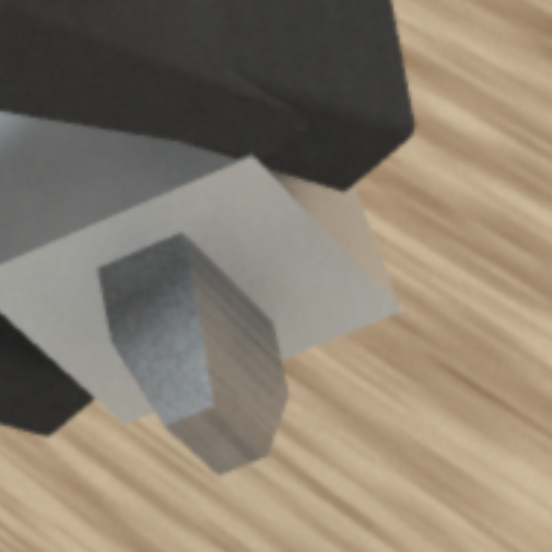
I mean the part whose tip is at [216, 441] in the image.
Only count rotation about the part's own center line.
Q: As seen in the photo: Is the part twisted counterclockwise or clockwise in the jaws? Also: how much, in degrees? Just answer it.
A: Clockwise, 27.1 degrees
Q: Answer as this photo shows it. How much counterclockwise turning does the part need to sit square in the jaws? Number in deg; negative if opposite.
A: 27.1
